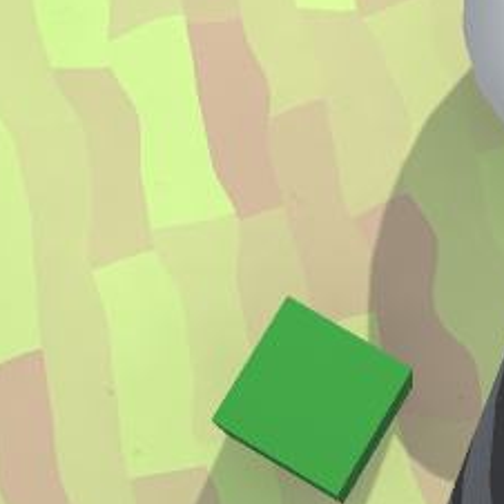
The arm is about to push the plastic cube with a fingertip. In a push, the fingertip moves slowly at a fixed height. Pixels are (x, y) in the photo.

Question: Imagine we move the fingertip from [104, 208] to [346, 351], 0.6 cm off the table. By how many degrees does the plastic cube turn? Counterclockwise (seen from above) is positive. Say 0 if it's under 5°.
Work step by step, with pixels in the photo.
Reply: In the photo, it goes mostly right.
The center of mass is at [316, 402]. Projected to the push's height, it's at [318, 407].
The push's line passes above the center of mass.
Pushing right, above the center of mass, turns it clockwise.
Answer: -23
